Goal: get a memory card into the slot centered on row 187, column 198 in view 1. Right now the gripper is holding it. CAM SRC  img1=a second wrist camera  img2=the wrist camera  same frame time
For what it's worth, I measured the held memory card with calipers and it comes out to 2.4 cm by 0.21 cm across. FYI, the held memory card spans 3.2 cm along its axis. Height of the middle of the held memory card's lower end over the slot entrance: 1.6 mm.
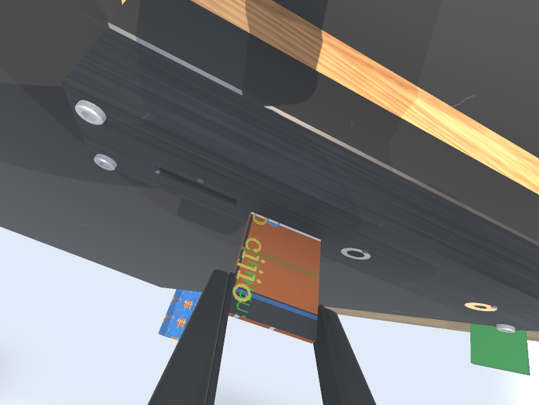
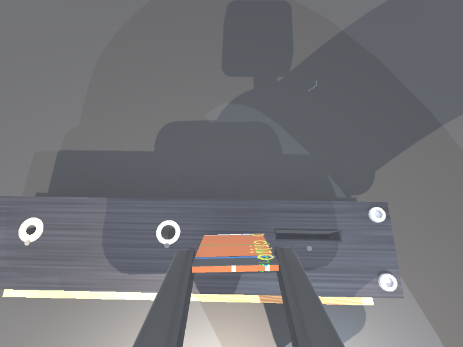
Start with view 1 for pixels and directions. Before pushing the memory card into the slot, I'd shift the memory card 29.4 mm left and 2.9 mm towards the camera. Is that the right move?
No. Swing the memory card's back end 2.0° left and 19.6° away from the camera, pivoting on its leading end. Roll it 2.3° clockwise, as seen from its back end. Then make that move, and push it straight in.
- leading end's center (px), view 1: (285, 227)
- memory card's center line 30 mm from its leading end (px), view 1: (271, 319)
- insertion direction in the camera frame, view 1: [0.27, -0.86, 0.43]
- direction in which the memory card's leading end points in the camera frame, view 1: [0.15, -0.69, 0.70]
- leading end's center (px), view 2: (234, 236)
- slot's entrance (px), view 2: (308, 234)
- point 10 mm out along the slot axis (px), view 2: (315, 232)
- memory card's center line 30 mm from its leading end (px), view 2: (235, 265)
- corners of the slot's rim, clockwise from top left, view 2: (276, 229), (339, 230), (340, 239), (276, 238)
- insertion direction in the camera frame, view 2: [0.01, 0.31, 0.95]
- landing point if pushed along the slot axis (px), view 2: (234, 237)
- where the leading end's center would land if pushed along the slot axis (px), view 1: (286, 222)

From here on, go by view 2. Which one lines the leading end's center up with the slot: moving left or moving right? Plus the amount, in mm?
right, 29.5 mm

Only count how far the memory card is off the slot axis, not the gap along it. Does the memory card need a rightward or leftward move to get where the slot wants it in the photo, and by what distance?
Rightward, 29.5 mm
